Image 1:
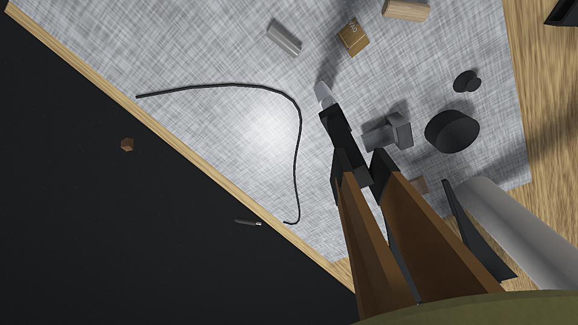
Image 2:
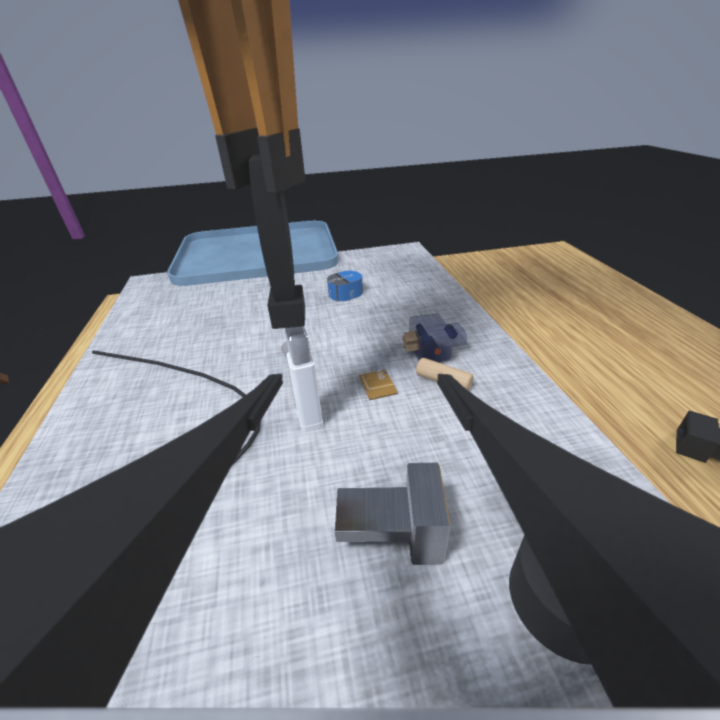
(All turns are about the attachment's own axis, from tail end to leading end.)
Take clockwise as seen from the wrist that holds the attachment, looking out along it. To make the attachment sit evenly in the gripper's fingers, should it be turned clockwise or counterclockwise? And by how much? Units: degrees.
clockwise, 32°
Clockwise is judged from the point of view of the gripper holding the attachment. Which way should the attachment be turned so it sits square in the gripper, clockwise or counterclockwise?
clockwise
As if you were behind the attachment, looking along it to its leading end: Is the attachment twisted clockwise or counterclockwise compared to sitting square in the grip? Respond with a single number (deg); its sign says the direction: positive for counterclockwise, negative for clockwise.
+32
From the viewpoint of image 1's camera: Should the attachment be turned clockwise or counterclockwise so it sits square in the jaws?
clockwise
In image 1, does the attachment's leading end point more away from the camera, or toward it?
away
